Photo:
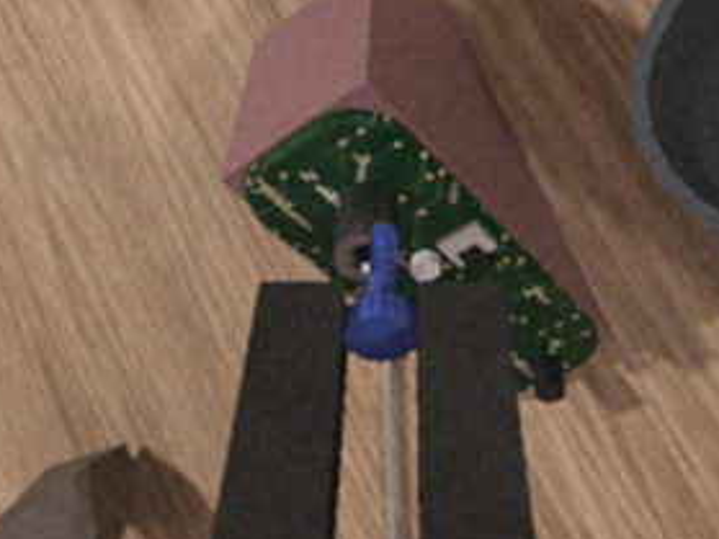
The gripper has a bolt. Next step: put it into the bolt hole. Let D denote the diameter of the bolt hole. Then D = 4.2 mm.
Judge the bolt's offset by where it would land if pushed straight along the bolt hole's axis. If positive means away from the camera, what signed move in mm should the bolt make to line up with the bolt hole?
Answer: +5.8 mm
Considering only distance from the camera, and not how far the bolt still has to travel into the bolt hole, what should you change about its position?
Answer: Move it farther from the camera
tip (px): (383,231)
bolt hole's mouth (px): (367,258)
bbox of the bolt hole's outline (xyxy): [353, 248, 381, 268]
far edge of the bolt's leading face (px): (383,241)
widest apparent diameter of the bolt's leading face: 27 px
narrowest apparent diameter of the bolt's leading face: 20 px
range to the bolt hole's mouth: 12.4 cm
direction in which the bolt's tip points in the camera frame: [0.00, -0.69, 0.72]
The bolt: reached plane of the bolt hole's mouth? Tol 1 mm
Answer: yes
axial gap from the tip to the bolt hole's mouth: 0.1 mm
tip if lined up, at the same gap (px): (367,259)
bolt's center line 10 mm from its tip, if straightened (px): (382,282)
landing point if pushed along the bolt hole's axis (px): (383,231)
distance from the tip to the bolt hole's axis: 6.2 mm
